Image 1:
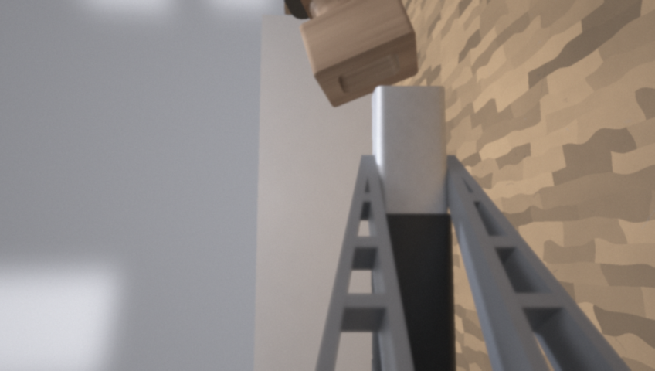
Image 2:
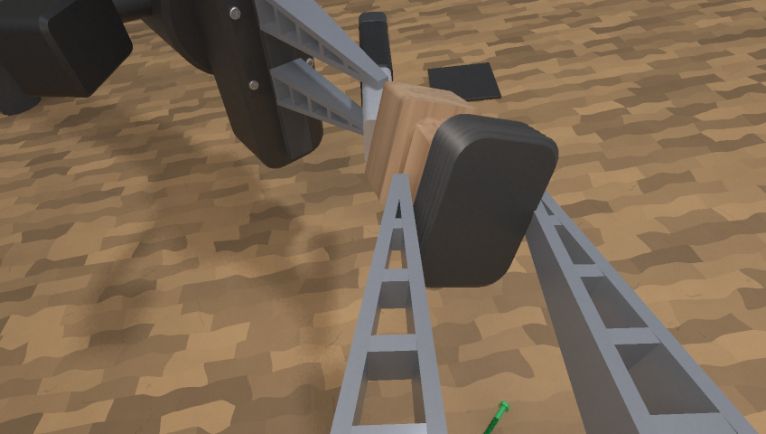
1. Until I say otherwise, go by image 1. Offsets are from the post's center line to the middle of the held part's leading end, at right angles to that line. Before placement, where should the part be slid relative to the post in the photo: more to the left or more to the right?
It should be slid more to the right.

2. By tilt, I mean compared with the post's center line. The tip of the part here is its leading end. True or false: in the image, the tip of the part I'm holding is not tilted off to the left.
True

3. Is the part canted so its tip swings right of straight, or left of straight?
Right

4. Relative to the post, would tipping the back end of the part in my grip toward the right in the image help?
Yes

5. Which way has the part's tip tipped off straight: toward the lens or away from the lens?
Toward the lens, by 11°.

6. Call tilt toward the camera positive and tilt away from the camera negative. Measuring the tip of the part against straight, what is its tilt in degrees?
+11°

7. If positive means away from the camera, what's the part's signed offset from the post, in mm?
+6.5 mm
